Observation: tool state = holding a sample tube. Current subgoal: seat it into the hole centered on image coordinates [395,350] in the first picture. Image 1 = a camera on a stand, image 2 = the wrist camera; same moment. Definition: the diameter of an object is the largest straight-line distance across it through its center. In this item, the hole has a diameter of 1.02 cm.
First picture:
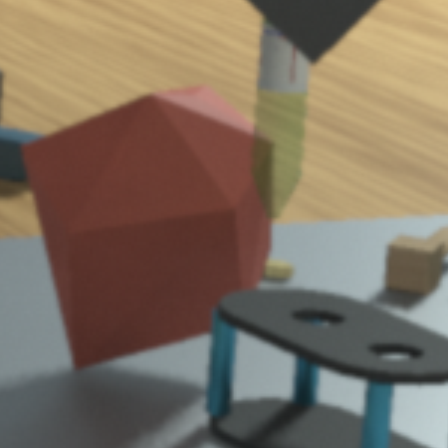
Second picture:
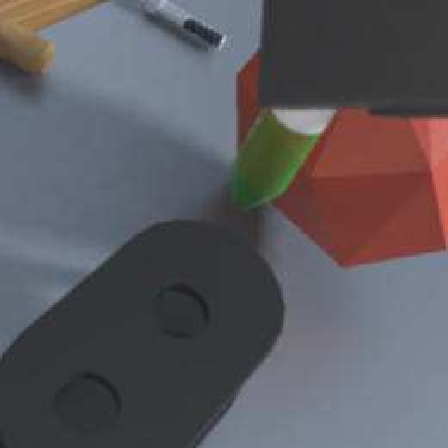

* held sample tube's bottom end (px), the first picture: (273, 217)
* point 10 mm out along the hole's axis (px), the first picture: (400, 296)
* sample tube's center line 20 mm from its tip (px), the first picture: (280, 111)
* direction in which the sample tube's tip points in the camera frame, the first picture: [-0.06, 0.99, 0.10]
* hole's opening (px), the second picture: (87, 403)
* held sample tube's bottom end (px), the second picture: (239, 205)
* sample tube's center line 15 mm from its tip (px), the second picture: (275, 148)
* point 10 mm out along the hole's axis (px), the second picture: (102, 372)
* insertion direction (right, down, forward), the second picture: [-0.35, 0.64, 0.68]
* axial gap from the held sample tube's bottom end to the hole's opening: 16.1 mm
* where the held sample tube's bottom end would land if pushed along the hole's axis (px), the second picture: (209, 258)
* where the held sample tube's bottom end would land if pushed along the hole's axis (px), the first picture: (266, 301)

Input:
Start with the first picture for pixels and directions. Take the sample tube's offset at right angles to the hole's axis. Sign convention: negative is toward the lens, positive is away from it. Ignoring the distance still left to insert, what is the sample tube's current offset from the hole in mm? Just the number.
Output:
26.1

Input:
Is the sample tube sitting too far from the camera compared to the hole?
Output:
Yes

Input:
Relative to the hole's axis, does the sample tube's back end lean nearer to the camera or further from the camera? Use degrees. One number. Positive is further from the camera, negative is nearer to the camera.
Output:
+3

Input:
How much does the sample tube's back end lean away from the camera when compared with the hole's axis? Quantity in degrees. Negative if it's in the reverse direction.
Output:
+3

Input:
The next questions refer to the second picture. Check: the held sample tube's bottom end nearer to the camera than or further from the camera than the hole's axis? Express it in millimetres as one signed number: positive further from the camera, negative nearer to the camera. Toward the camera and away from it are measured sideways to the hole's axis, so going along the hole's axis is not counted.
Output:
+35.0

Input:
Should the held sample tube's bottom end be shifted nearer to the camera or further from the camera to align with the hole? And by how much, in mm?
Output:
35.0 mm nearer
